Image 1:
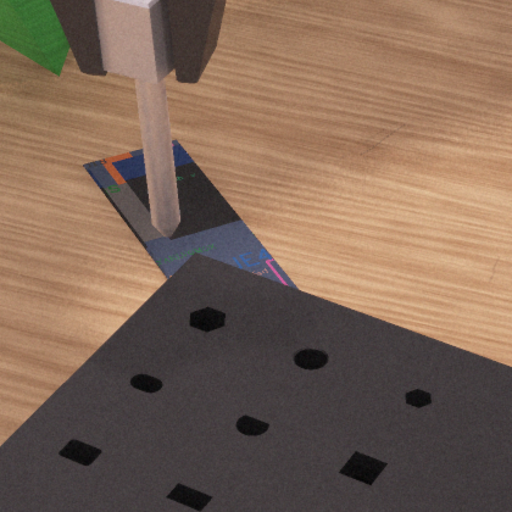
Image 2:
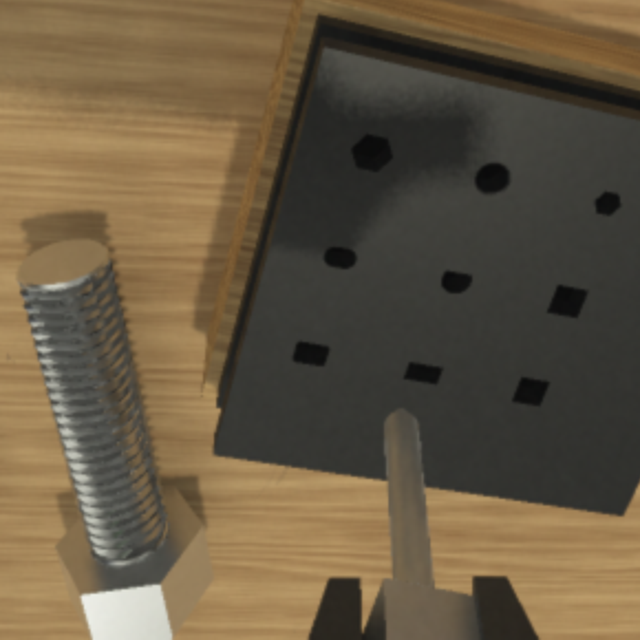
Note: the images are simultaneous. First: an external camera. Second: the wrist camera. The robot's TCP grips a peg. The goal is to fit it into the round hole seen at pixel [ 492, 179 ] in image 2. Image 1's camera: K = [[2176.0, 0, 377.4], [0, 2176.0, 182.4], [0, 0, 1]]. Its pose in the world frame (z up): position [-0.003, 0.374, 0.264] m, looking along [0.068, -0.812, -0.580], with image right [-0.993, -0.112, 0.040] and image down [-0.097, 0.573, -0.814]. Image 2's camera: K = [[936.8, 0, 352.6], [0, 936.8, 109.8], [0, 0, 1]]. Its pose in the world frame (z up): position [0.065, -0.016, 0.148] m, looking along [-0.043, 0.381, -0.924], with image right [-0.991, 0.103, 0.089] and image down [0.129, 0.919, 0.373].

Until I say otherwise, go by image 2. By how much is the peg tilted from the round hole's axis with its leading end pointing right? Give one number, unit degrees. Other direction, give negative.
4
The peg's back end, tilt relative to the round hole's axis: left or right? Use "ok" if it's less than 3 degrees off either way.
left
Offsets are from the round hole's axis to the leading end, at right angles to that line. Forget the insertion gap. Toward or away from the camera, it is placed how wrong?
Too far away from the camera
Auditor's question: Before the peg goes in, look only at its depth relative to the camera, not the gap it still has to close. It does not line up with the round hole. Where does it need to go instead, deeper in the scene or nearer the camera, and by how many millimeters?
Nearer the camera, 10.9 mm
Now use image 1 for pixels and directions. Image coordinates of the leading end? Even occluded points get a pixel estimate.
(167, 235)
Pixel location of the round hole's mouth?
(310, 358)
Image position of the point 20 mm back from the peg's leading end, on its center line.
(156, 138)
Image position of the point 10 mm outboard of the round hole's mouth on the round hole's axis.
(311, 316)
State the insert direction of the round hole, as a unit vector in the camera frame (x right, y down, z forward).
[-0.04, 0.81, 0.58]
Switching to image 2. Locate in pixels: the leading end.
(399, 411)
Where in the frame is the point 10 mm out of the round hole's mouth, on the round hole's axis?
(506, 205)
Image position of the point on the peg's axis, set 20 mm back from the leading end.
(408, 516)
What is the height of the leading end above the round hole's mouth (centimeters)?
3.81
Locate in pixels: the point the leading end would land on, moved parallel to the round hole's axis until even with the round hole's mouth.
(372, 274)
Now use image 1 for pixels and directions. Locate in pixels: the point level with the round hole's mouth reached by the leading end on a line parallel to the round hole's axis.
(171, 401)
